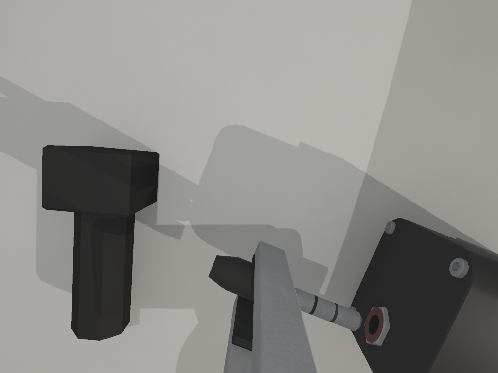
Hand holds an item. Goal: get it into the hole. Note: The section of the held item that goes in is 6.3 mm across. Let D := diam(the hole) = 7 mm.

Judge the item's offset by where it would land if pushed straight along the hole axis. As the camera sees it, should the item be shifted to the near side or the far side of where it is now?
the far side

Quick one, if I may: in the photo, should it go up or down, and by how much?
Up, 1.2 mm

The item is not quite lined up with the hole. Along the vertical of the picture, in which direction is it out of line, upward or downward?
Downward

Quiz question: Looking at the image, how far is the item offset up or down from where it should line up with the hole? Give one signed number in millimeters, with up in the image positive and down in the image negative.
-1.2 mm
